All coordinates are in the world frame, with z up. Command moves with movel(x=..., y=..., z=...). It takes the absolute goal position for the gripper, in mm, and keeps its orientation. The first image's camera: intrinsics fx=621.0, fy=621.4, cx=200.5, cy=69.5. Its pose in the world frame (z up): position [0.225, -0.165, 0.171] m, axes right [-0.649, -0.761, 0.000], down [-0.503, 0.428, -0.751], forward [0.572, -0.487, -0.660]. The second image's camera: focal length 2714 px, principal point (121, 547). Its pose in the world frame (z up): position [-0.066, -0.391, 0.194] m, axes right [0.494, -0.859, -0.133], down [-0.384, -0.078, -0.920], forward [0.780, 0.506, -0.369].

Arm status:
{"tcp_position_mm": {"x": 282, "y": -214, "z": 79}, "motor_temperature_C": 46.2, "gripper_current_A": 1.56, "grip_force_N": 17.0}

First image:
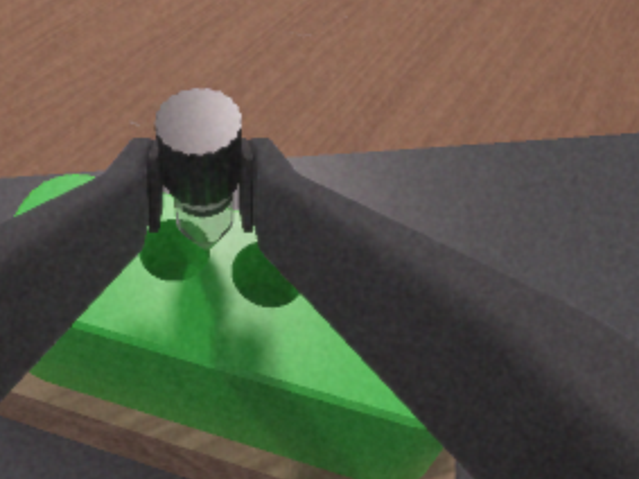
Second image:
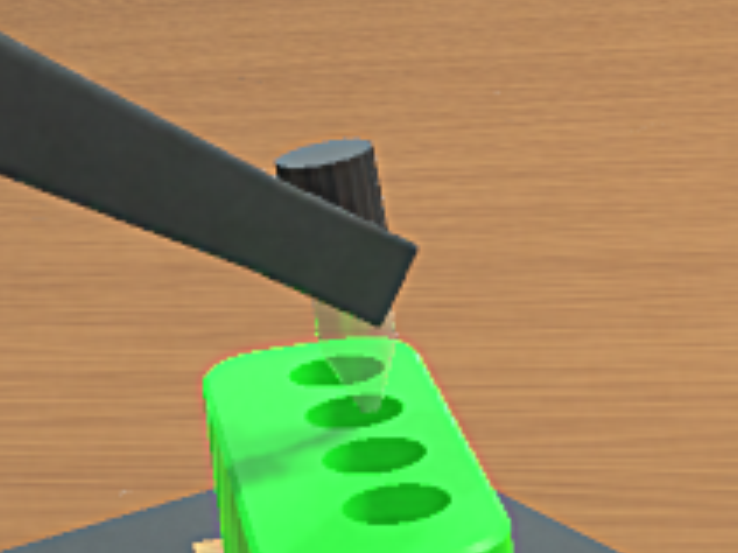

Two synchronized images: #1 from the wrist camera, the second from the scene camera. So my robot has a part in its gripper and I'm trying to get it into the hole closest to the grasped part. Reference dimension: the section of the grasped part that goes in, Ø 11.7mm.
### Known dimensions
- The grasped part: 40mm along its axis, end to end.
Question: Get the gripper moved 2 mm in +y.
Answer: movel(x=282, y=-212, z=79)

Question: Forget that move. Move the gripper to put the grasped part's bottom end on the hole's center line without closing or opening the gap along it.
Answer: movel(x=287, y=-209, z=79)
